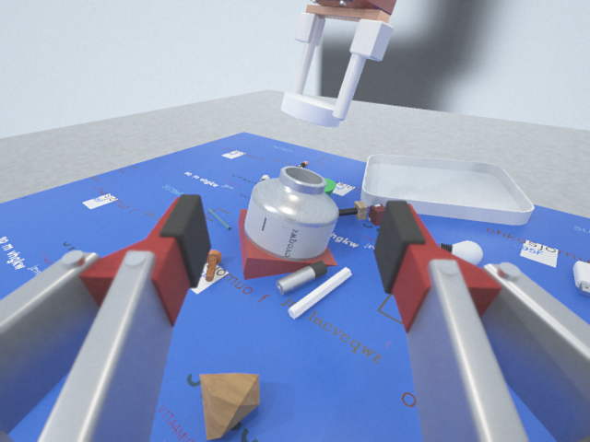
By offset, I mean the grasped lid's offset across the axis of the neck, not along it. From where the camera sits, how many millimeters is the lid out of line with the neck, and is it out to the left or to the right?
10.4 mm, to the left

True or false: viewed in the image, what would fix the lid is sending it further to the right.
True
